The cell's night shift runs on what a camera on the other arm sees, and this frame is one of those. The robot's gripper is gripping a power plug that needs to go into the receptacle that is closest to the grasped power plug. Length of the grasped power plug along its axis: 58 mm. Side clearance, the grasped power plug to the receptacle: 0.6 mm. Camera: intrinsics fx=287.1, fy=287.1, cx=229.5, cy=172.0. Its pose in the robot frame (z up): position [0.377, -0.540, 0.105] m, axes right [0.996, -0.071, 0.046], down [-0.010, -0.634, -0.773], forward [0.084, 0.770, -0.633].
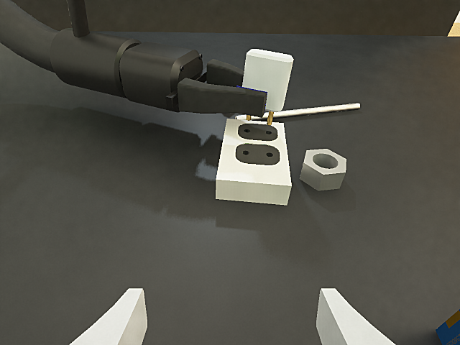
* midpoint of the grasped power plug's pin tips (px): (258, 122)
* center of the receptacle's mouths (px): (257, 131)
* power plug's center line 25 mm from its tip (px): (263, 94)
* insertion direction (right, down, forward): [-0.05, 0.77, 0.63]
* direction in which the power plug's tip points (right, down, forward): [-0.10, 0.82, 0.57]
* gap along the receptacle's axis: 6.5 mm
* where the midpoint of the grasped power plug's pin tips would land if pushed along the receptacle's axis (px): (257, 128)
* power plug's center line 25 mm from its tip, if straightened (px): (261, 95)
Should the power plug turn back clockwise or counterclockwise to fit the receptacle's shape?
counterclockwise
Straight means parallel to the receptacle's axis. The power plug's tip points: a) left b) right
a
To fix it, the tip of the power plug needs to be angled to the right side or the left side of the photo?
It needs to be angled to the right side.
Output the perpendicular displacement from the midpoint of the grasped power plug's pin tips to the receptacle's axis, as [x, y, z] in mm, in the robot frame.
[-0.8, -5.3, 0.0]
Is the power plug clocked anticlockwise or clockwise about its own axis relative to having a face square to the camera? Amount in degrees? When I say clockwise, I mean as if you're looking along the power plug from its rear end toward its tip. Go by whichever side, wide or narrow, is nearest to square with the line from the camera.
clockwise, 9 degrees
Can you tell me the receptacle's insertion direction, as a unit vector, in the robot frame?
[0.00, 0.00, -1.00]
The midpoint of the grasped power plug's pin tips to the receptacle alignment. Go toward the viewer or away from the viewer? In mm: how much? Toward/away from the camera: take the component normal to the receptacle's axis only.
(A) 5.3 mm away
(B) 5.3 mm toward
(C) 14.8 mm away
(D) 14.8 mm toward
B
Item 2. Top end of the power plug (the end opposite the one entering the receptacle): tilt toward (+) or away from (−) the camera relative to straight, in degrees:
-5°
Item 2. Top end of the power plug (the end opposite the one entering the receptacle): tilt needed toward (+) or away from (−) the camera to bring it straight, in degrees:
5°
